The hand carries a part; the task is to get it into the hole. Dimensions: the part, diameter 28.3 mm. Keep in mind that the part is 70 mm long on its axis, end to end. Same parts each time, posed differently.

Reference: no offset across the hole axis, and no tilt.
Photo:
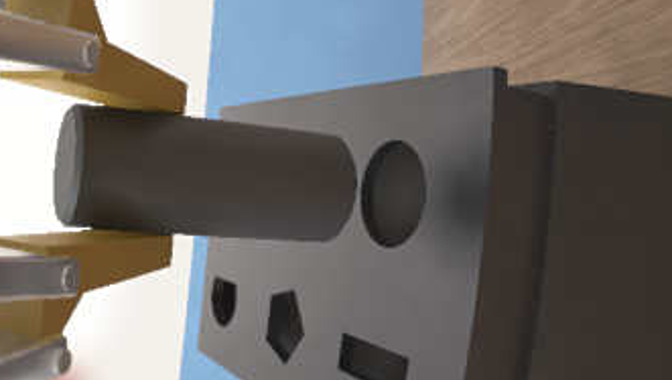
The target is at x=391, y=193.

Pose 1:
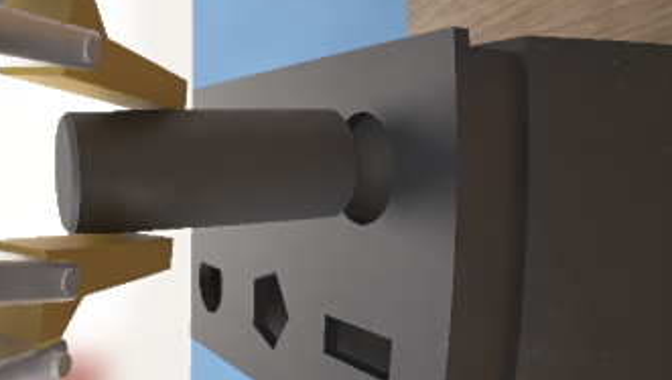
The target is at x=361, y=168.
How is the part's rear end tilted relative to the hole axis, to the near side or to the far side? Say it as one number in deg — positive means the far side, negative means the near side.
1
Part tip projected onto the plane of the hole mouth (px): x=357, y=162

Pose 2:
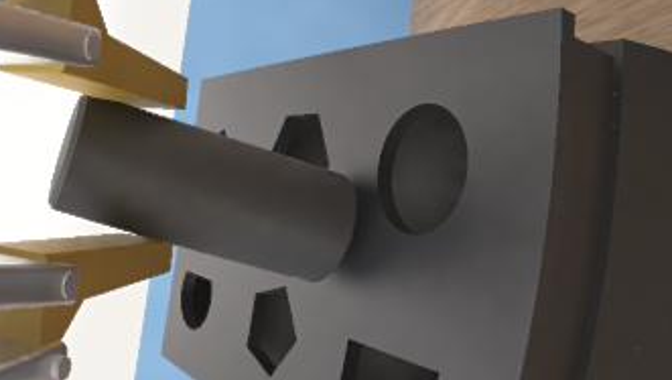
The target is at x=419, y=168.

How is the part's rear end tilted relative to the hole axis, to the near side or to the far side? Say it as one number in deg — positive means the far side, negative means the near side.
10
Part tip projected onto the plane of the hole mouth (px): x=339, y=230

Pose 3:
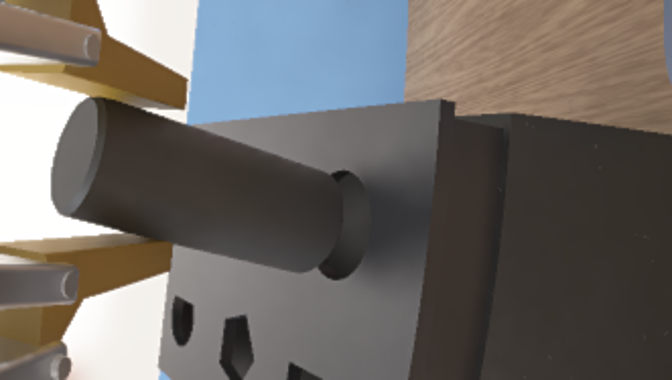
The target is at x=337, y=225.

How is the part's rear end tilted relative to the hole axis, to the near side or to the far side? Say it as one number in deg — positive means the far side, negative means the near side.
-8
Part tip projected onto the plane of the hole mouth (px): x=331, y=223

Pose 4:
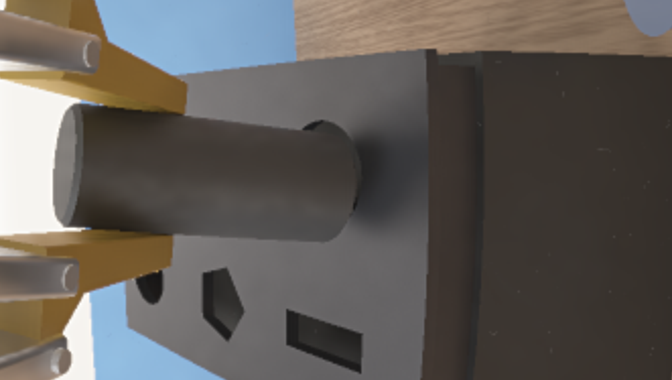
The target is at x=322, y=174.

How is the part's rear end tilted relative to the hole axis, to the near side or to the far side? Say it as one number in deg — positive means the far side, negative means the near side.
10
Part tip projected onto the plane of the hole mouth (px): x=347, y=186

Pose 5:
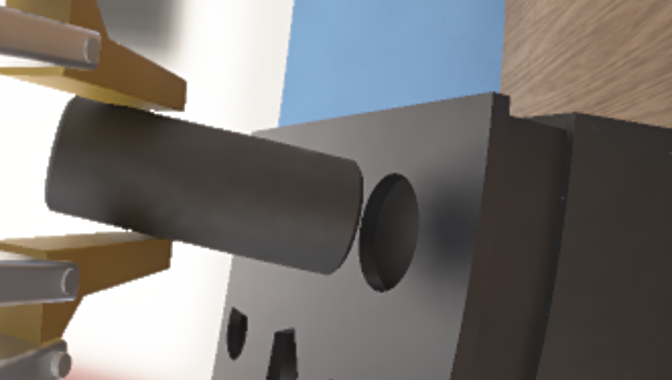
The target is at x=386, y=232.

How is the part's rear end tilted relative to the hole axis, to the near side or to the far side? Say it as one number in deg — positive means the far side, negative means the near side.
10
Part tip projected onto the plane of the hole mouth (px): x=390, y=225
